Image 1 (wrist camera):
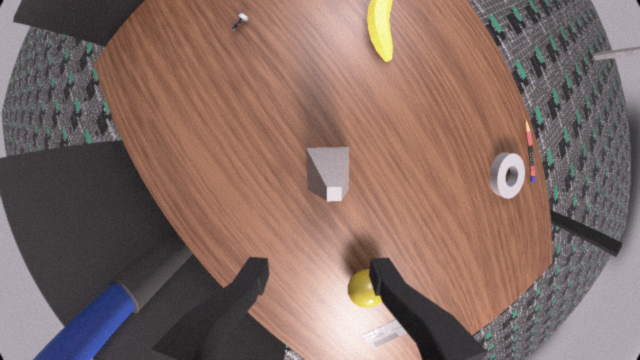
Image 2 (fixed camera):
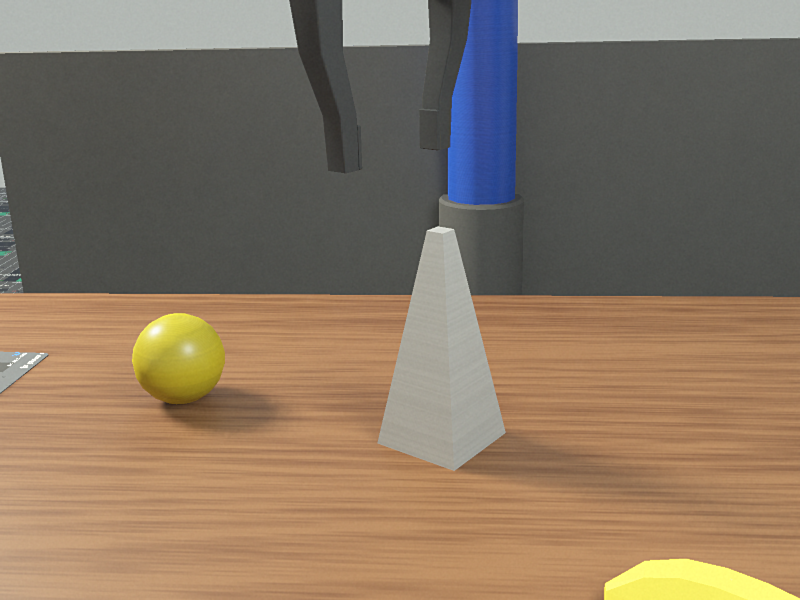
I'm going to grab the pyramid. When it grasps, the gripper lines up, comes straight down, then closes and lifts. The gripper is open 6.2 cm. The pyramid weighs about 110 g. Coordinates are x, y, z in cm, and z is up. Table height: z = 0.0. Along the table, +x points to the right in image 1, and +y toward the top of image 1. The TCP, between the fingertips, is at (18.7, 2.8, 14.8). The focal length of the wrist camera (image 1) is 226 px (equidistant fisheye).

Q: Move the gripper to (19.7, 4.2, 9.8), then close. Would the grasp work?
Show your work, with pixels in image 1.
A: Open fingertips: (292, 217) and (370, 217)
Their height above the table: 9.8 cm
Way in: clear.
Between the pads: nothing. They close 1.0 cm to the side of it.
Answer: No.

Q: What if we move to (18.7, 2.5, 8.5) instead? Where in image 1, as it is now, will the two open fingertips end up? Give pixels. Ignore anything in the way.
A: (283, 230) and (354, 231)

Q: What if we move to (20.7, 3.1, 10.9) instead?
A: (303, 236) and (383, 235)

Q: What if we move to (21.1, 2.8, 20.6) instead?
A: (300, 341) and (443, 327)

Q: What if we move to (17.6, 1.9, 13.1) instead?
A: (259, 263) and (347, 265)
